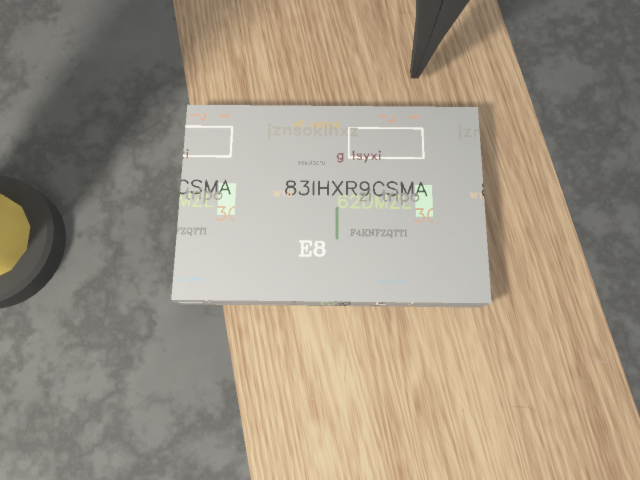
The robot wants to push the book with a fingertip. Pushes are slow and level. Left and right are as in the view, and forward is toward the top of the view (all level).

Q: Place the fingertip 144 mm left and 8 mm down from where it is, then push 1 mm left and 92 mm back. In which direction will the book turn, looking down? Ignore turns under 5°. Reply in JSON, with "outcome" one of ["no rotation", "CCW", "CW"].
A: {"outcome": "CCW"}
